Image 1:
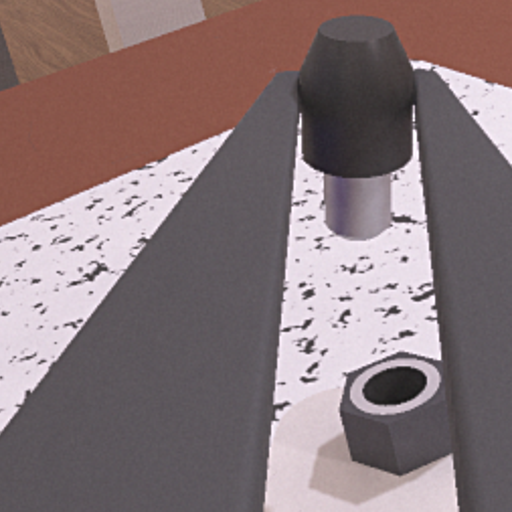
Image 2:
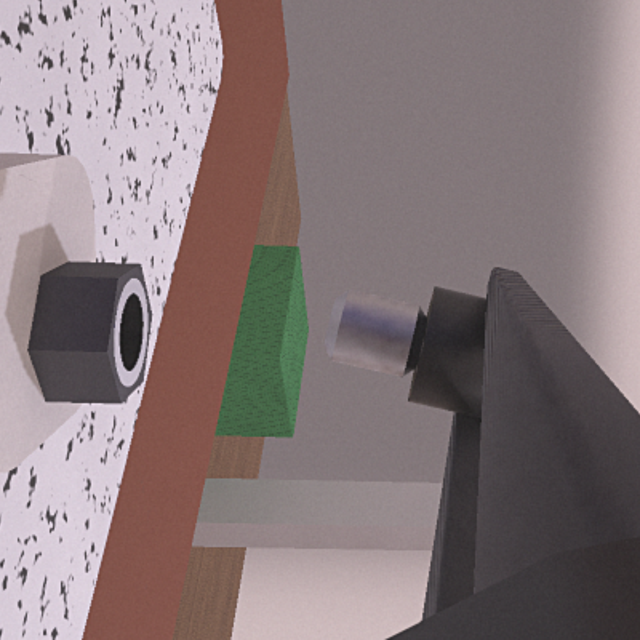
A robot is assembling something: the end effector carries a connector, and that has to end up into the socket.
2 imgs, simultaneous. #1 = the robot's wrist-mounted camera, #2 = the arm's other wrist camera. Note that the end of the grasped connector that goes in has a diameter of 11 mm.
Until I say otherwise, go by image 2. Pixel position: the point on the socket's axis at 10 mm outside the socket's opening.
(201, 334)
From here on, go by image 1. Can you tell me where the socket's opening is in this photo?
(394, 385)
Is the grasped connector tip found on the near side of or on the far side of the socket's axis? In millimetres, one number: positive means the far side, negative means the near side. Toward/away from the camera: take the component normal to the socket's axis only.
+4.7
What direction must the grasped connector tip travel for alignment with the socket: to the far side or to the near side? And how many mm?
4.7 mm to the near side
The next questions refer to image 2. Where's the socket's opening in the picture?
(131, 332)
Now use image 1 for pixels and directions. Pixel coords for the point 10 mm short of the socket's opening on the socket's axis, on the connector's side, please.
(383, 336)
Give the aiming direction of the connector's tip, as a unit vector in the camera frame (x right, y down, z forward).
[0.01, 0.92, 0.39]
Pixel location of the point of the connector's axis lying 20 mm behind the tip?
(357, 119)
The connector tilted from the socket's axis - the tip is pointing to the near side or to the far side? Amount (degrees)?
3 degrees to the far side
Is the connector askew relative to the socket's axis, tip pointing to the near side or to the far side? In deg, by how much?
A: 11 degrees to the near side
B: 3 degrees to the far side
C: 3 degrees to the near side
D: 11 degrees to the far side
B
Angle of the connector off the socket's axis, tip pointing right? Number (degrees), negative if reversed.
-11
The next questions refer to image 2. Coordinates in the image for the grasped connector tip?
(330, 322)
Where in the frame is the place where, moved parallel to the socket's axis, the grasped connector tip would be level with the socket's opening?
(140, 316)
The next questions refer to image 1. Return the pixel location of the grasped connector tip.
(358, 229)
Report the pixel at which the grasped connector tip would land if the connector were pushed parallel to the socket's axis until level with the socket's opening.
(391, 370)
